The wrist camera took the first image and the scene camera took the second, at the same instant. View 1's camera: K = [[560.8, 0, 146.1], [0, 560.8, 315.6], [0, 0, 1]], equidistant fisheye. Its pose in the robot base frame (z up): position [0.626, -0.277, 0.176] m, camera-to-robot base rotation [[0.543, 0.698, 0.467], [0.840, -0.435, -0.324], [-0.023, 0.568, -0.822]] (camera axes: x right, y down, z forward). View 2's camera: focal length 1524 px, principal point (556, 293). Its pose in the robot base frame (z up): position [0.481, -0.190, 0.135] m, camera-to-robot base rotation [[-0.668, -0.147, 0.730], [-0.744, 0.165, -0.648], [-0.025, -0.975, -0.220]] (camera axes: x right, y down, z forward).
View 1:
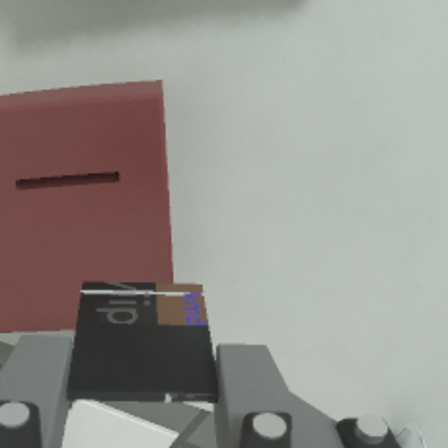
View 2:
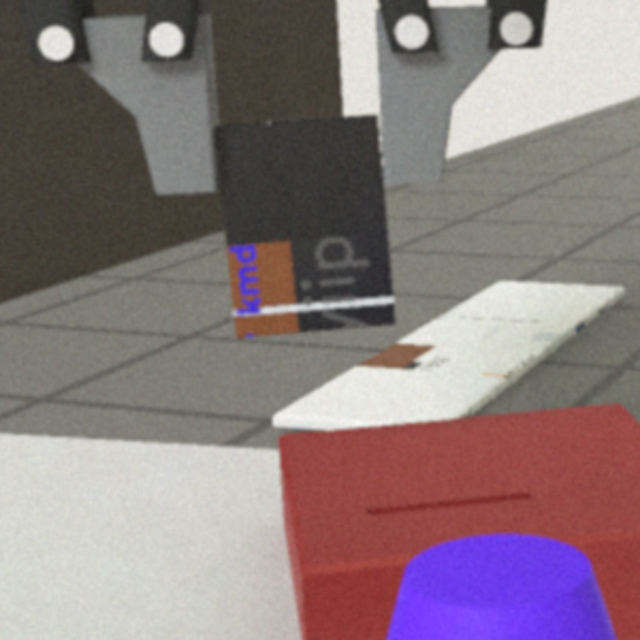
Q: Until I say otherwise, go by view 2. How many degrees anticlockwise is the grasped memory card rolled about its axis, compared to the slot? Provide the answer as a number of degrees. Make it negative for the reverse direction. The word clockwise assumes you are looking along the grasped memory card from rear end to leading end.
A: -6
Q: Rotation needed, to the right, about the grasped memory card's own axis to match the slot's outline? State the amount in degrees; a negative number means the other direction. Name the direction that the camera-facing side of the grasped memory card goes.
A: 6
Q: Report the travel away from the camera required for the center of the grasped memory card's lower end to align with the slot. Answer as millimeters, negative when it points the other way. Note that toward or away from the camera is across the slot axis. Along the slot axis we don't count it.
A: -12.8
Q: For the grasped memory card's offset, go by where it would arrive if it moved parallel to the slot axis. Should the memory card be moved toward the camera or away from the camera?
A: toward the camera
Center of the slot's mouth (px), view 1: (66, 180)
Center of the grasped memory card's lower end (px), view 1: (142, 286)
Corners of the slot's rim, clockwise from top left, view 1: (15, 180), (119, 171), (120, 182), (16, 190)
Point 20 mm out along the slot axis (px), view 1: (52, 216)
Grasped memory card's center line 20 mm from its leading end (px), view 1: (142, 349)
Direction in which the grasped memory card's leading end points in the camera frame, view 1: [-0.01, -0.59, 0.81]
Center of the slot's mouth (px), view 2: (449, 503)
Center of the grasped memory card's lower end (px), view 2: (316, 330)
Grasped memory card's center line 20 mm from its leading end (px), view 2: (304, 200)
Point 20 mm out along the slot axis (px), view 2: (444, 374)
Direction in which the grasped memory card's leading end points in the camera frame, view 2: [0.06, 0.98, 0.20]
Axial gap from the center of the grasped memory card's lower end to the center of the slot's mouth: 24.6 mm
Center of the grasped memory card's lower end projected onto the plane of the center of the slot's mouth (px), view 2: (326, 483)
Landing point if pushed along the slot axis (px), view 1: (145, 232)
